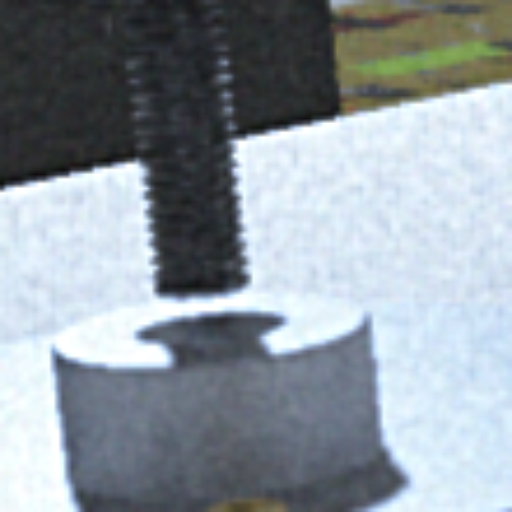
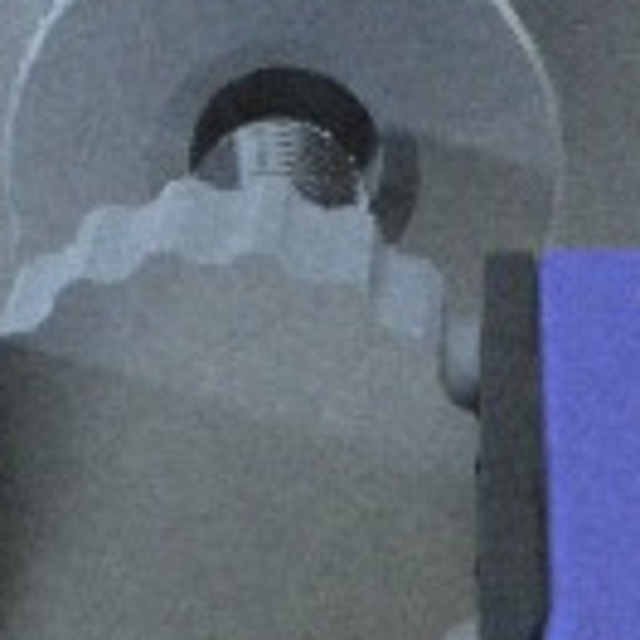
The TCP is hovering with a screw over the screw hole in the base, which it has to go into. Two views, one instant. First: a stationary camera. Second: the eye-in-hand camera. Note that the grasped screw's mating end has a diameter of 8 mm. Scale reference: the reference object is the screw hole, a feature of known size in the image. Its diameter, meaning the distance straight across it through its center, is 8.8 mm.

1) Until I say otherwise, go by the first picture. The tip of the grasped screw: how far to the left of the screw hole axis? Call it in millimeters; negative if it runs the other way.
0.3
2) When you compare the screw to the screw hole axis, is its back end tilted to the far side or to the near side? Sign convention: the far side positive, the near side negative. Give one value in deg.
0
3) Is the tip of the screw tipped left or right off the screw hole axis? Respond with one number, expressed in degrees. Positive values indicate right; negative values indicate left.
0
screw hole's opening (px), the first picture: (210, 328)
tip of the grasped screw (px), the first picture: (202, 290)
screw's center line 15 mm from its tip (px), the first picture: (182, 101)
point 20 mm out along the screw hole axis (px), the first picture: (183, 75)
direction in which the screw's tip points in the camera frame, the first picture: [0.07, 0.95, 0.30]
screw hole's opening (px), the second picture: (283, 171)
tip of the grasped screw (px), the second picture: (279, 202)
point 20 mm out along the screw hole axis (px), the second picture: (248, 339)
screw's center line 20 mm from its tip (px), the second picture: (243, 378)
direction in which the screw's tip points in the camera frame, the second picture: [-0.01, -0.22, 0.98]
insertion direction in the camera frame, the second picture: [-0.01, -0.22, 0.98]
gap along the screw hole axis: 3.1 mm
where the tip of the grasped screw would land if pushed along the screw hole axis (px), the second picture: (283, 179)
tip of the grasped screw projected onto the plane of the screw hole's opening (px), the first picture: (206, 328)
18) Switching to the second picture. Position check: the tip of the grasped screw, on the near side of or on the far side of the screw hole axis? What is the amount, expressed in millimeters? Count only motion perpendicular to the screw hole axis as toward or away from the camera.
far side, 0.4 mm
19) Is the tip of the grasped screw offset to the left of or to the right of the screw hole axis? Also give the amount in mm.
right, 0.1 mm
